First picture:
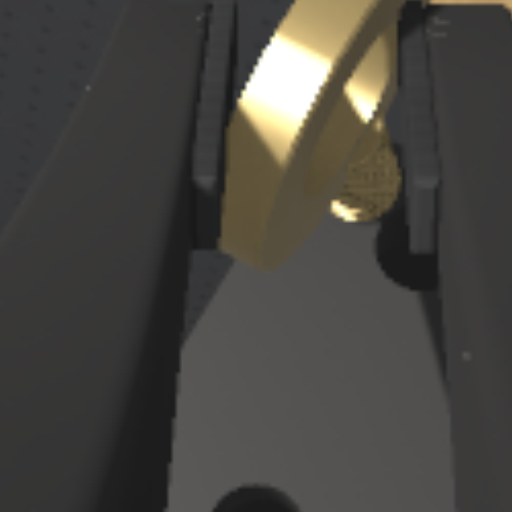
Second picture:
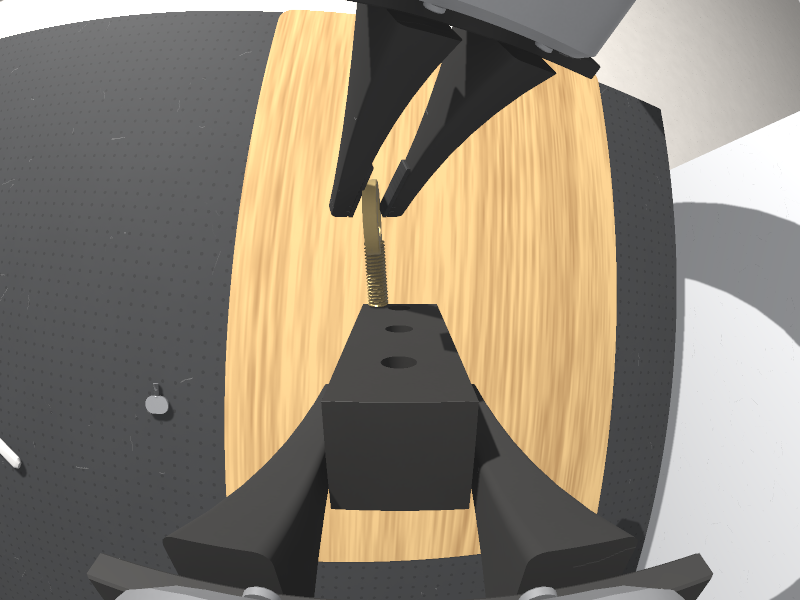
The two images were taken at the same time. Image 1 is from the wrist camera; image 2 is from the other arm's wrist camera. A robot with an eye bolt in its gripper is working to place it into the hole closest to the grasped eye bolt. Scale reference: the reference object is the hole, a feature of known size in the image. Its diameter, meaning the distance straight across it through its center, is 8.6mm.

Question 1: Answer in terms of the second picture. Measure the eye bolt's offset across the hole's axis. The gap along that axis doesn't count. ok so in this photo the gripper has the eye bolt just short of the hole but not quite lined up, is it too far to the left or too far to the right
too far to the left
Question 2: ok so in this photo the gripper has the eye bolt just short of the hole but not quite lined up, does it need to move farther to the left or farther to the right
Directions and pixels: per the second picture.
farther to the right
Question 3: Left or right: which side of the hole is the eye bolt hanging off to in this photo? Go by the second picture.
left
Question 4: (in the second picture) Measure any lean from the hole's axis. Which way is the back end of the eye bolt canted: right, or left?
It's canted left.
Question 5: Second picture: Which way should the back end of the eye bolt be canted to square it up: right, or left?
It should be canted right.
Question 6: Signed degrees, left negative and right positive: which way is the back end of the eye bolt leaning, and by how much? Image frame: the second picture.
-3°
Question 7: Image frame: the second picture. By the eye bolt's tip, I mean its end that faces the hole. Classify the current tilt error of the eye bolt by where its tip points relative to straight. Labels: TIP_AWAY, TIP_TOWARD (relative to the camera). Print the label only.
TIP_AWAY
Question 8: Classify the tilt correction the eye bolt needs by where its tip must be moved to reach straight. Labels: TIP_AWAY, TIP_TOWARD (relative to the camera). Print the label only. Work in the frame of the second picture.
TIP_TOWARD
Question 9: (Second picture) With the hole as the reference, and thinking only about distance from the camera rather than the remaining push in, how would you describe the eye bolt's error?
Further from the camera than the target
